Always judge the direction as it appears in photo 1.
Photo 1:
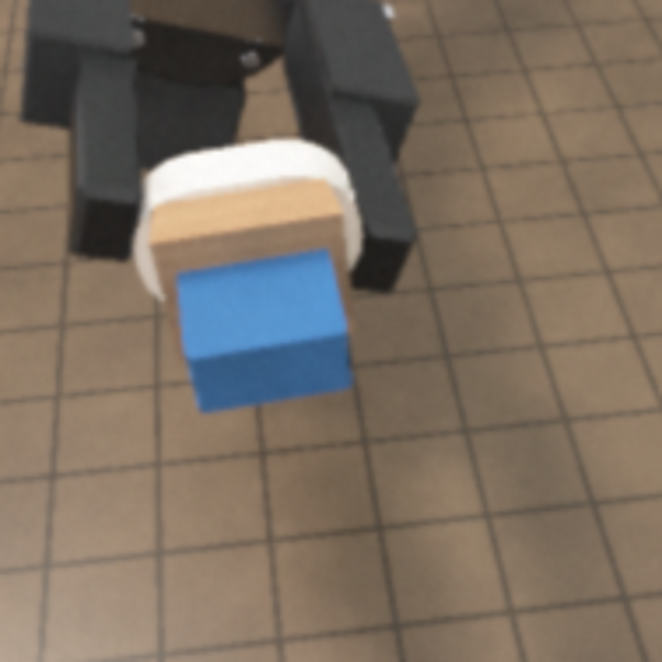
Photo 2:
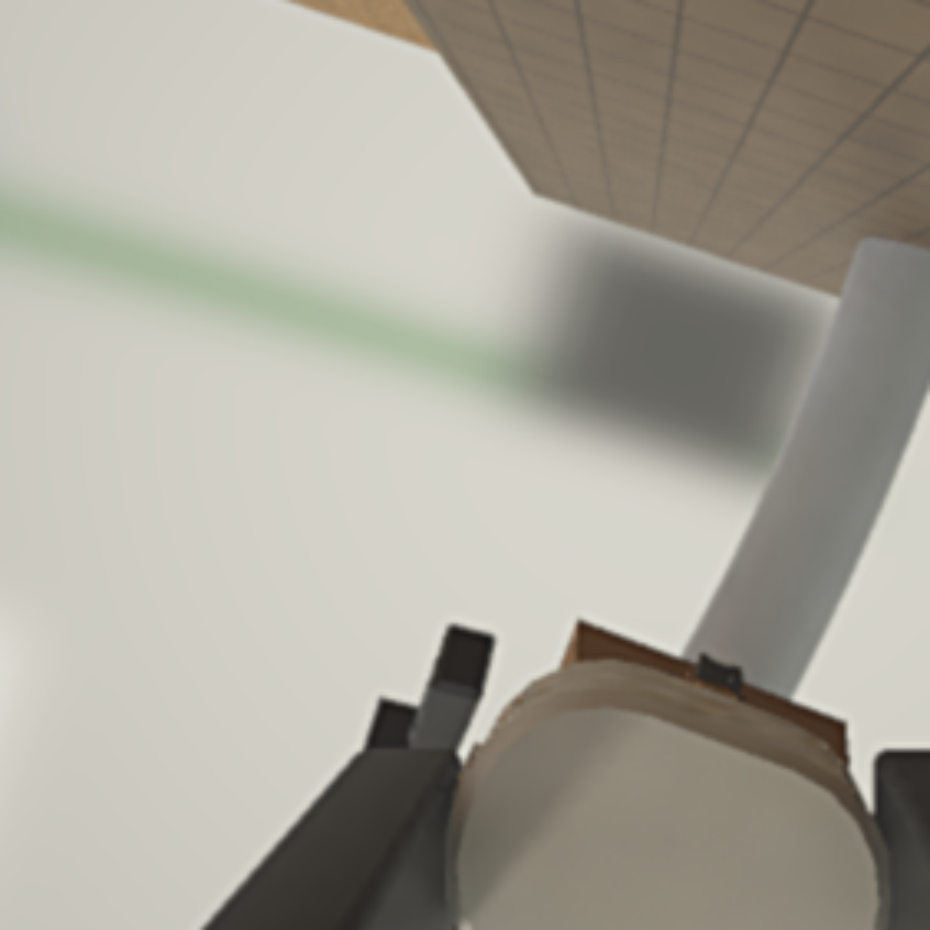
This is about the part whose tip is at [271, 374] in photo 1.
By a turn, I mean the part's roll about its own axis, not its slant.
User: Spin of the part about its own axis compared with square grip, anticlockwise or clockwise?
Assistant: Anticlockwise
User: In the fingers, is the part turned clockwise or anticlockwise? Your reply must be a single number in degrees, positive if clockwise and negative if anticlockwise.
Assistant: -21.0
